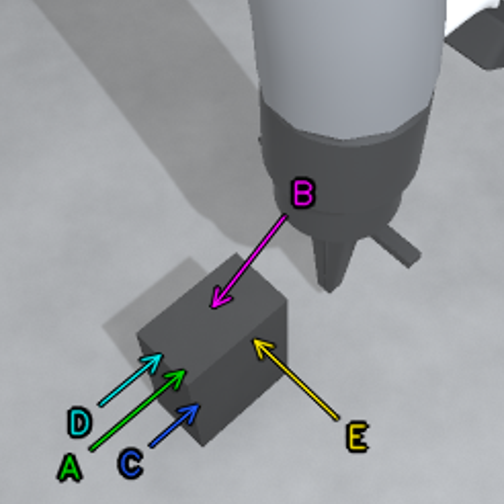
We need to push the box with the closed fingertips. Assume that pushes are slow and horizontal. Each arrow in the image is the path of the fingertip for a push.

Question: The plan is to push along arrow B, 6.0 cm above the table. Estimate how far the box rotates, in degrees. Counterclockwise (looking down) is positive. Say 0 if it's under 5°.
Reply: 9
